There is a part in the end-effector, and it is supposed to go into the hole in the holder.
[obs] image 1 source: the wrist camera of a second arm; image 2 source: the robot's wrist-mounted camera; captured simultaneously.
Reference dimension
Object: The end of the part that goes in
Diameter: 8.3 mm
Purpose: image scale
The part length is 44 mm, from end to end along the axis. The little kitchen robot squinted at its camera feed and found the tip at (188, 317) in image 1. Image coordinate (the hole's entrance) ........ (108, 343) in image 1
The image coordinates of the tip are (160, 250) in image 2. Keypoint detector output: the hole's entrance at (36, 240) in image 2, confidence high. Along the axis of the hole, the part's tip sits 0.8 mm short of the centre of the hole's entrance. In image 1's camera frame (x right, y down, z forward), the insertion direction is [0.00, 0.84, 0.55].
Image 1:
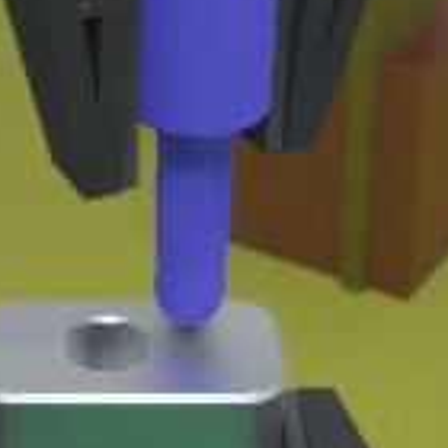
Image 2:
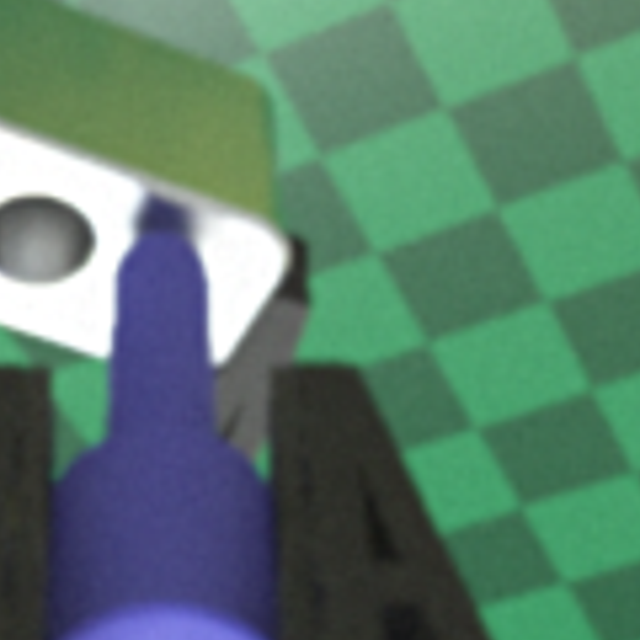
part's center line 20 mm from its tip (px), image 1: (193, 171)
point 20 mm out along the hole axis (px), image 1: (107, 195)
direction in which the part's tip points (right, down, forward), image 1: [0.00, 0.84, 0.55]
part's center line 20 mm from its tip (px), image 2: (161, 421)
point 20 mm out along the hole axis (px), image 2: (22, 410)
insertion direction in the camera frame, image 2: [0.00, -0.60, 0.80]
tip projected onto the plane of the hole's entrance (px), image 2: (160, 244)
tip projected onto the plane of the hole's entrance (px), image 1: (188, 322)
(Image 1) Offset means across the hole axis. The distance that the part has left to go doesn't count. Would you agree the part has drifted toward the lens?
No
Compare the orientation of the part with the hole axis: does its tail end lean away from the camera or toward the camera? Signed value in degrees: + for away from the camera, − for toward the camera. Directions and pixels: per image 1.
0
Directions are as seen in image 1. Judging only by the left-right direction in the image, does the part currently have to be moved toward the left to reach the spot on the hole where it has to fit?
Yes
